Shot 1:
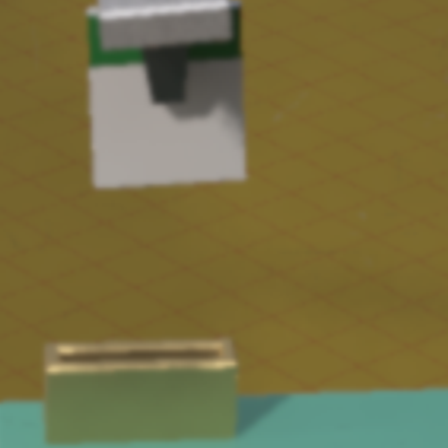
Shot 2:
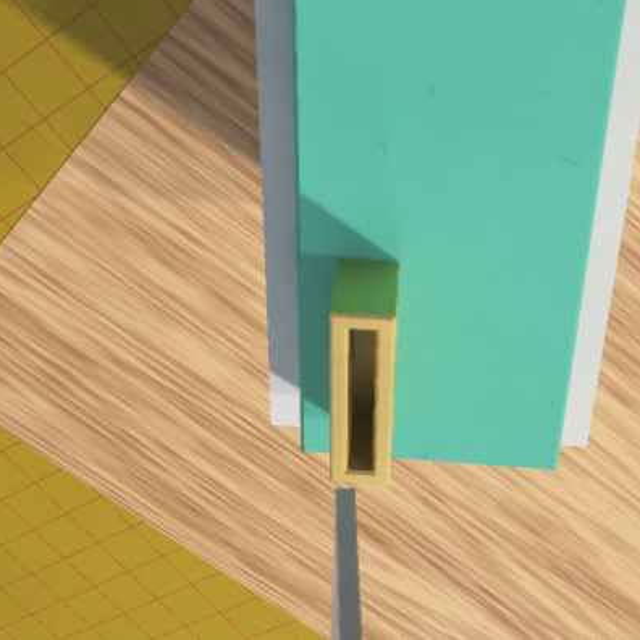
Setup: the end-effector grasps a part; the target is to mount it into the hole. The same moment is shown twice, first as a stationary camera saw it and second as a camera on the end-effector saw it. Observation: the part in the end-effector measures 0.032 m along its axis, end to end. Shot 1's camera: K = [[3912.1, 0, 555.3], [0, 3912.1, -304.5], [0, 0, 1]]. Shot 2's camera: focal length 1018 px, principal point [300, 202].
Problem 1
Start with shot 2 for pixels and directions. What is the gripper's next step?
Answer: Swing the part's back end 7° to the left and 3° nearer to the camera, pivoting on its leading end. Move the part 4.0 mm further from the camera. Then push it straight in.
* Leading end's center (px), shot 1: [170, 180]
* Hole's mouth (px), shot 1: [141, 353]
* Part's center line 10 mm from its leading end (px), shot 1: [168, 127]
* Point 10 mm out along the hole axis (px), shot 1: [142, 297]
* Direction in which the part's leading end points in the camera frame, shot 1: [-0.01, 0.90, 0.43]
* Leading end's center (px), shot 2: [342, 559]
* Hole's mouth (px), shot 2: [360, 405]
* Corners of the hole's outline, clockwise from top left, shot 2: [347, 330], [376, 332], [372, 473], [346, 471]
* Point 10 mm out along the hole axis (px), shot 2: [355, 455]
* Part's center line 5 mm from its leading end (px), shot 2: [343, 598]
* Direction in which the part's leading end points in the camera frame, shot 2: [0.01, -0.55, 0.84]
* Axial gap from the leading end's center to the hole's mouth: 30.7 mm
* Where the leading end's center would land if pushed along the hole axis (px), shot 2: [361, 383]
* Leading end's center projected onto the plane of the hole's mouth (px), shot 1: [165, 352]
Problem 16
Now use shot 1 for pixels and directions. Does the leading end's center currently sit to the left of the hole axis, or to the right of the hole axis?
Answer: Right
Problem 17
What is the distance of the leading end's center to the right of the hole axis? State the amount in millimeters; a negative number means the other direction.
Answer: 4.0
